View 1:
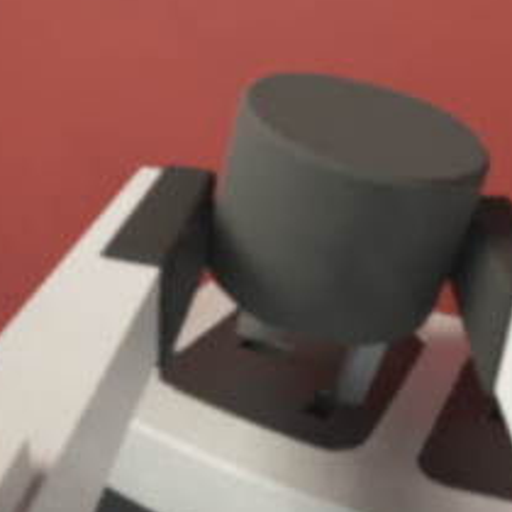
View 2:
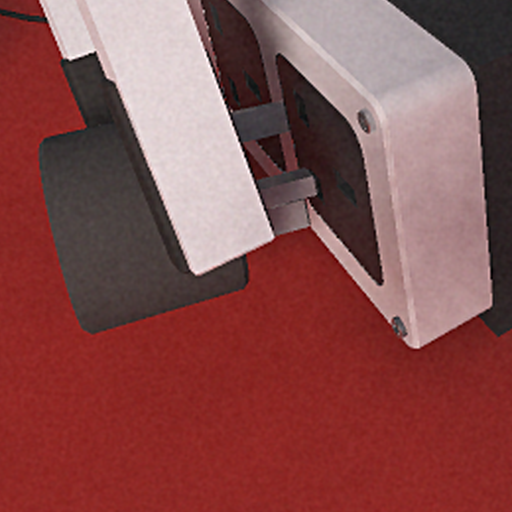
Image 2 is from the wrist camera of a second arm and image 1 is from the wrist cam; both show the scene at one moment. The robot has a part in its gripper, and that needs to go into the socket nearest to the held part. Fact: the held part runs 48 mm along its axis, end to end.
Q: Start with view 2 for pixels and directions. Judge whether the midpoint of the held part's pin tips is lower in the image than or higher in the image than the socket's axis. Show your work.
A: Tip at x=305, y=172, socket at x=328, y=170
Gap along the axis ≈ 5.1 mm
Pushed straight in, it lands at x=327, y=162
Its miss has a component of 7.2 px up in the image
Scale that way ≈ 4.66 px/mm
Offset = 7.2 / 4.66 = 1.5 mm
Answer: higher

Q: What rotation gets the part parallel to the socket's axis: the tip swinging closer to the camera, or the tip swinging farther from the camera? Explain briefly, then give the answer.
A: If it were straight, the part would be seen about 76° from end-on
It's seen about 82° from end-on
Its rear end leans 82 - 76 = 6° farther from the camera, so its tip points closer to the camera
Answer: farther

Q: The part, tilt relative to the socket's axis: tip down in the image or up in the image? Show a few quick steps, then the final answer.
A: Tip at x=305, y=172
30 mm back along its center line: x=157, y=211
If it were straight, that would be at x=166, y=234
The difference has a component of 25.2 px up in the image
At about 5.04 px/mm, that's 25.2 / 5.04 = 5.0 mm
Its rear end leans asin(5.0 / 30) = 10° that way, so its tip points down in the image
Answer: down

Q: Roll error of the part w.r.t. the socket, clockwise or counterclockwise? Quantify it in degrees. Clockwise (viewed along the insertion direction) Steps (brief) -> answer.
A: Across its tip, its midline runs from x=292, y=108 to x=318, y=235
Matched to the socket, that would run from x=298, y=117 to x=312, y=223
So it's rolled about 23° counterclockwise
Answer: 23 deg counterclockwise
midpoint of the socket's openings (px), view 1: x=300, y=359
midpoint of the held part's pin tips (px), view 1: x=298, y=342
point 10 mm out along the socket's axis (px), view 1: x=305, y=316
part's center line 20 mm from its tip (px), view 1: x=325, y=260
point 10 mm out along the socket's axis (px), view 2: x=286, y=189
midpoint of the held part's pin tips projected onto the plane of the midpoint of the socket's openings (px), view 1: x=296, y=364

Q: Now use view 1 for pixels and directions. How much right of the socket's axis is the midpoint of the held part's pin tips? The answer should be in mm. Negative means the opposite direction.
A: -0.6
